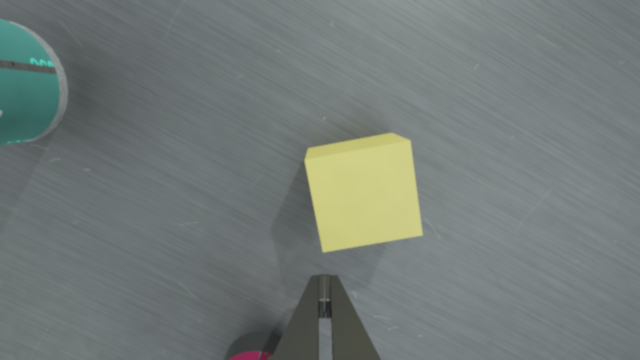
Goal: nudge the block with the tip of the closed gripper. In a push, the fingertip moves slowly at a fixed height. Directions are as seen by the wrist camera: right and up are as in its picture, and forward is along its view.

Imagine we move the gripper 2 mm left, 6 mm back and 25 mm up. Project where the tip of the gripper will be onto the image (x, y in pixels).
(321, 224)

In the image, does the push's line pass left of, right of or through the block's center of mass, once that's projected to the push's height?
Left of it

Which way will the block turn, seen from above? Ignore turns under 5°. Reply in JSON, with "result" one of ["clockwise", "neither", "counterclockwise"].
{"result": "clockwise"}

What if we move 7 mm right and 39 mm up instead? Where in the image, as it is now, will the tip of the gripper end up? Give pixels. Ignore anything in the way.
(341, 192)
